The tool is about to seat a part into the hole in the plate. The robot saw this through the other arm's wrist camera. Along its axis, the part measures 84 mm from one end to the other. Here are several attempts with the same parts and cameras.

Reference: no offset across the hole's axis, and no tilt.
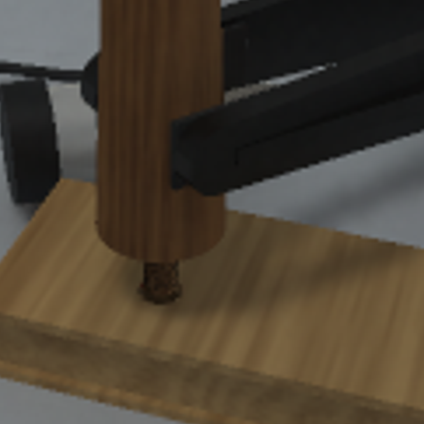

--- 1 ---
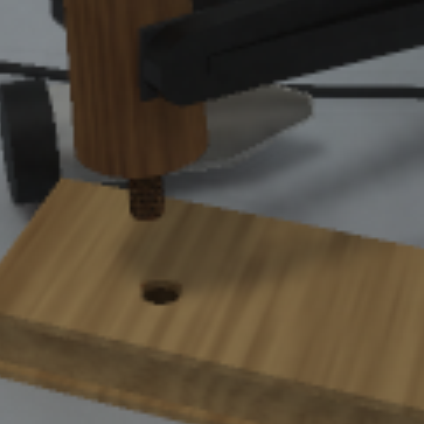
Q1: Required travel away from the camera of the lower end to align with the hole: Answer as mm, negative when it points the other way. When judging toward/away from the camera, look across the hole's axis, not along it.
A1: -2.5
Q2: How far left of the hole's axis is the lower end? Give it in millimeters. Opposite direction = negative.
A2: +2.1
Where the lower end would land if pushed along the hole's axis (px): (148, 281)
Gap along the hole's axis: 14.7 mm

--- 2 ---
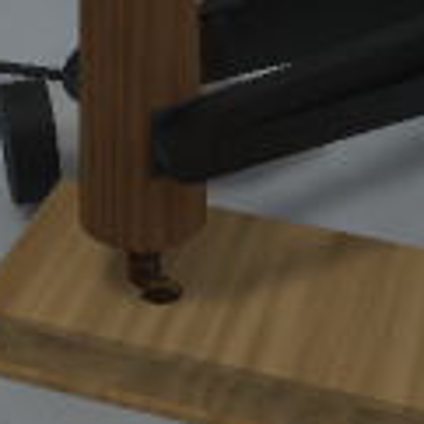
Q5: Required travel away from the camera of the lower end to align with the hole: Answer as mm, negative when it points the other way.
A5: -3.2
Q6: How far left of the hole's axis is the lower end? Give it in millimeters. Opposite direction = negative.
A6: +2.9
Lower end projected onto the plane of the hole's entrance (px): (144, 279)
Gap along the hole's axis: 0.2 mm

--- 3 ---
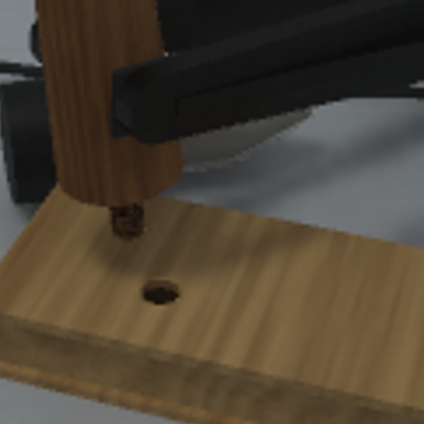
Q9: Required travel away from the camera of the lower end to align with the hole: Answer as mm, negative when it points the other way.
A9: -10.3
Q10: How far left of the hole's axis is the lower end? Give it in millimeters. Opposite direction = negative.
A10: +5.5
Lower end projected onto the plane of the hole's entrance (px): (129, 255)
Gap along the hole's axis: 5.5 mm

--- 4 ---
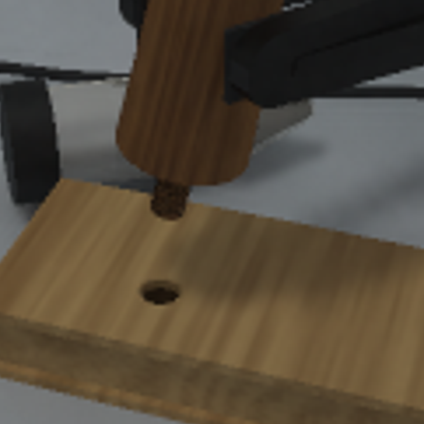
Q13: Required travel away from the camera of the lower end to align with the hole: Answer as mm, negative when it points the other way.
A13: -0.8
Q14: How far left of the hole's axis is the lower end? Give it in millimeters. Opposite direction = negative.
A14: -1.1
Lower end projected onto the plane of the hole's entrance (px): (166, 287)
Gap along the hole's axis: 16.5 mm

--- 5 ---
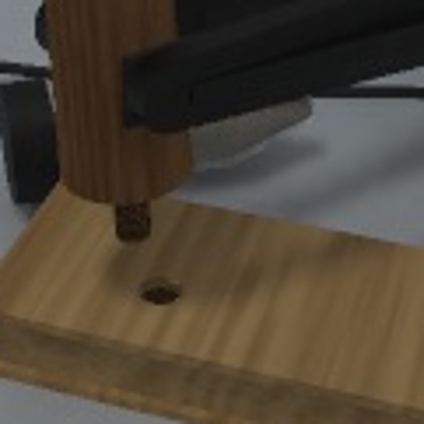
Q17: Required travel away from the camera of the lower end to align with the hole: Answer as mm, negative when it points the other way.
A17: -0.4
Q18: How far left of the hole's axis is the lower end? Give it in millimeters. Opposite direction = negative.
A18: +4.5
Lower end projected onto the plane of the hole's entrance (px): (134, 289)
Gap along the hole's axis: 11.8 mm

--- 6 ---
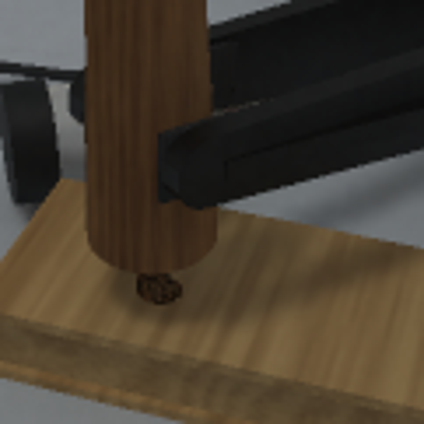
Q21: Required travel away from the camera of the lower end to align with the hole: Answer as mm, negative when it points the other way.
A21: +0.7
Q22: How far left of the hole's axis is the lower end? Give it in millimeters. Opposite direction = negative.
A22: +1.2
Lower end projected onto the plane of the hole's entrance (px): (153, 293)
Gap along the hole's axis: 0.3 mm

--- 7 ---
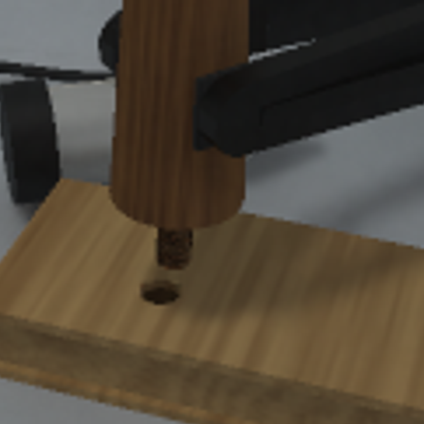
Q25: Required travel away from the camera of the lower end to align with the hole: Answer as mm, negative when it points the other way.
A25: +2.9
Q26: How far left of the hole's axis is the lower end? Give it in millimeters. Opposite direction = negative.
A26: -2.2
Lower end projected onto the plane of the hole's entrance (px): (172, 301)
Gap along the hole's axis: 8.8 mm
